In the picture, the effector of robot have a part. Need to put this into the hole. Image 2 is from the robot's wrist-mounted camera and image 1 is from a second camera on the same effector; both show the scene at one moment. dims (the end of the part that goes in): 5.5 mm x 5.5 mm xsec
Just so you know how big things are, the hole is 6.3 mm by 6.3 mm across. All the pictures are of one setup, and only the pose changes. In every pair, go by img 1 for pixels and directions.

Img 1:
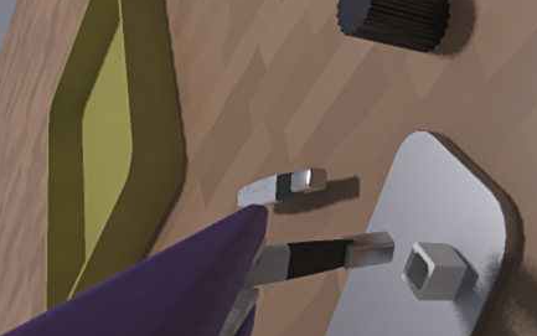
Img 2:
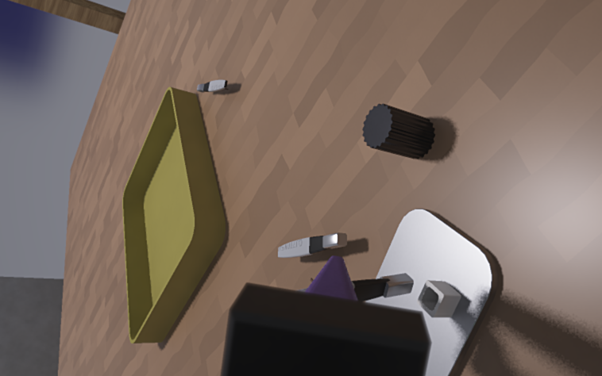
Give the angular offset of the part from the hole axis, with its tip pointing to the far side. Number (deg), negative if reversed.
-7
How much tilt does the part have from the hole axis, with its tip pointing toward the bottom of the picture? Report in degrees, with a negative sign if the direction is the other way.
-10
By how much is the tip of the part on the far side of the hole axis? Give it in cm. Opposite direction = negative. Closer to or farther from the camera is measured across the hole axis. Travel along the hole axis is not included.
+0.73
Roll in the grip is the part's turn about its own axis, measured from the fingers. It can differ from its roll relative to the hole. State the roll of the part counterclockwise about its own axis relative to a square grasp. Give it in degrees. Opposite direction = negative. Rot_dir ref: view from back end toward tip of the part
-12
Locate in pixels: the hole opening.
(417, 270)
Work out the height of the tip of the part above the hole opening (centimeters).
0.30

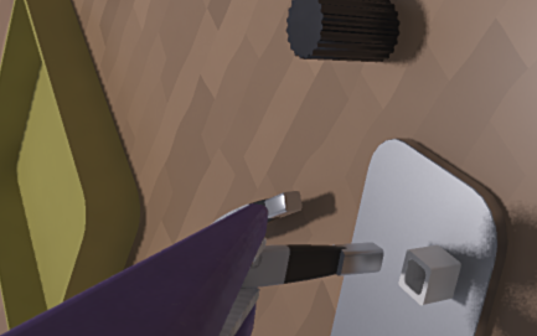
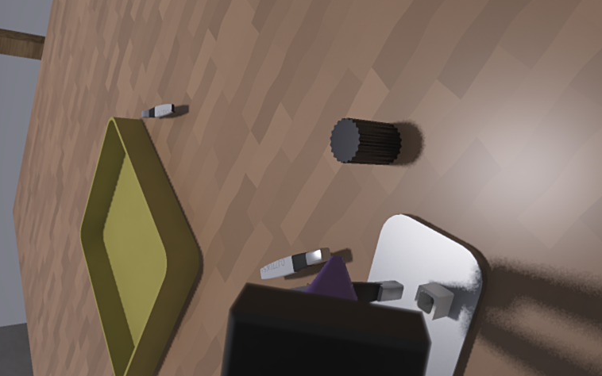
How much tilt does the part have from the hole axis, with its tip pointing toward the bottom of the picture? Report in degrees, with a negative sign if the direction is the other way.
+4
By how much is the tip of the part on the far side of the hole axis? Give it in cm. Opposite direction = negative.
+0.82
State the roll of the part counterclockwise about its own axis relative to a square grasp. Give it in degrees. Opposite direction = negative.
0
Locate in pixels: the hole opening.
(414, 277)
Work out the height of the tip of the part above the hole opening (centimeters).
0.36

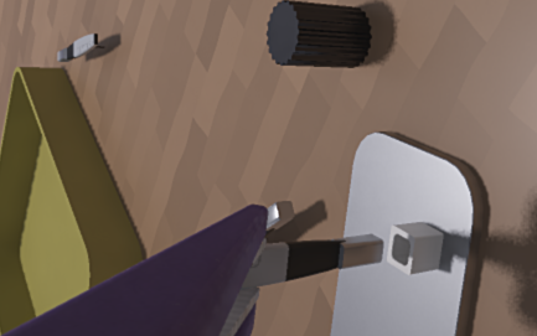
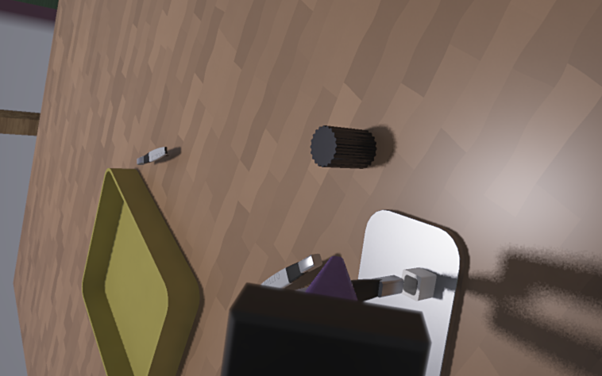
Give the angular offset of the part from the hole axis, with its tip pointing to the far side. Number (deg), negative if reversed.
0
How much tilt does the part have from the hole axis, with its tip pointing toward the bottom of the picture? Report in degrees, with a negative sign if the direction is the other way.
0
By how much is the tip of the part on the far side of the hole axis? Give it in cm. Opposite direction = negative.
-0.12
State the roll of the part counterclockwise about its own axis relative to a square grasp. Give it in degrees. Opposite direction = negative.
+4
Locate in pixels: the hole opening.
(400, 249)
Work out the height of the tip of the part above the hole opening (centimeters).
0.76

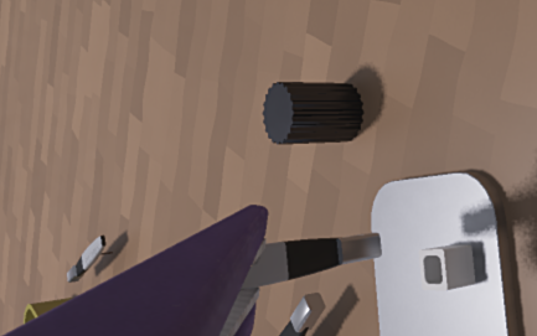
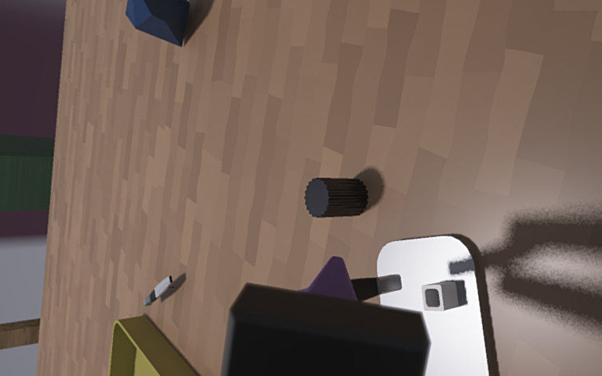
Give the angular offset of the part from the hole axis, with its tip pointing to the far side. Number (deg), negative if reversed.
+2
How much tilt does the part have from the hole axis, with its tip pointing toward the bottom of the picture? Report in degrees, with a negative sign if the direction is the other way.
-1
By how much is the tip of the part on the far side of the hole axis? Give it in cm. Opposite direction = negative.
+0.52
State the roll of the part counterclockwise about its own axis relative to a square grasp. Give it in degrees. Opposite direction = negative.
+23
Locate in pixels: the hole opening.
(432, 269)
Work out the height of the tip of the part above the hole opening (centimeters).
1.14

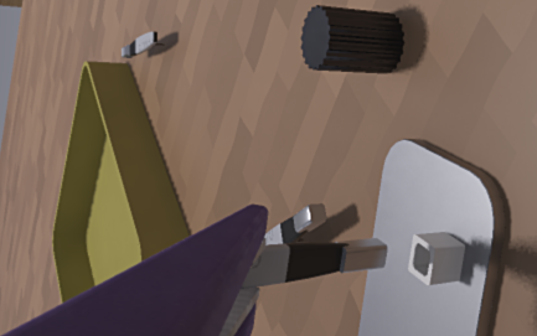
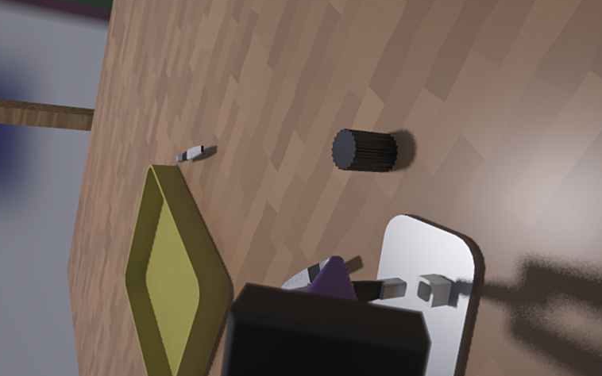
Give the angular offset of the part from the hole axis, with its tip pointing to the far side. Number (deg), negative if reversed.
+2
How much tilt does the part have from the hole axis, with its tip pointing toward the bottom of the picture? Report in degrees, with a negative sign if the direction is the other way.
0
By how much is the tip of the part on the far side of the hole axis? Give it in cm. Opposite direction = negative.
0.00
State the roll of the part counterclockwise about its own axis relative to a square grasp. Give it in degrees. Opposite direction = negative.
0
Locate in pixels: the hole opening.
(421, 259)
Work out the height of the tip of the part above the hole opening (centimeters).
1.07

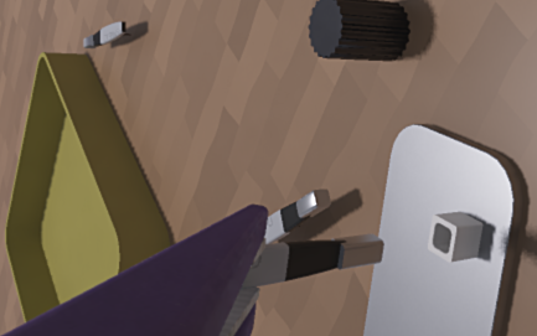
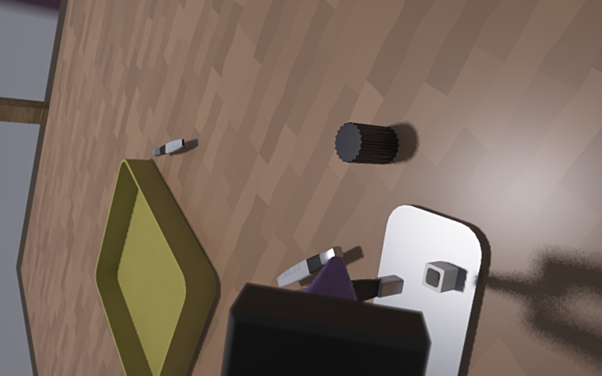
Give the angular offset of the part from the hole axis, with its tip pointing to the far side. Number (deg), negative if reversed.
0
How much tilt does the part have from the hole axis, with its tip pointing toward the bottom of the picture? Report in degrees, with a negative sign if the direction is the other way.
0
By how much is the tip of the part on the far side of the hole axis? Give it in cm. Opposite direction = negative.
0.00
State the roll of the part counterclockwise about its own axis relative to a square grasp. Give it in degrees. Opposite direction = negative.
0
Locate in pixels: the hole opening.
(441, 238)
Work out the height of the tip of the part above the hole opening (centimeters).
1.93
